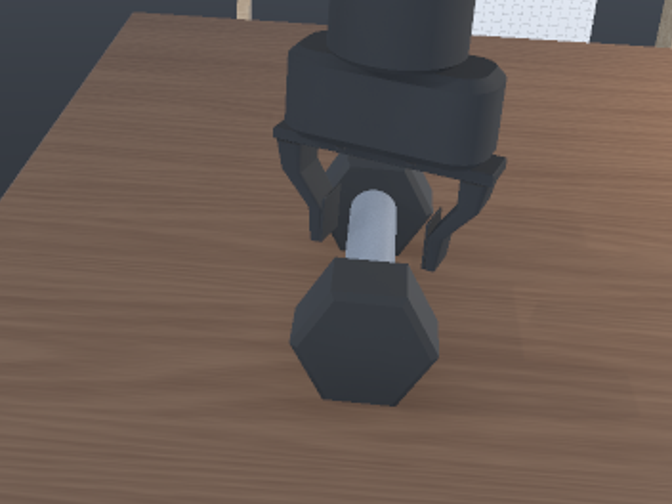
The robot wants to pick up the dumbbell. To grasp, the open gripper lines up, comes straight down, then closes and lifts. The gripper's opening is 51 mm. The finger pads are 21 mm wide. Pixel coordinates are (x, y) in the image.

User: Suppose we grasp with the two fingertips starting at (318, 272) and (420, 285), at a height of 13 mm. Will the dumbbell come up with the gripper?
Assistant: Yes.
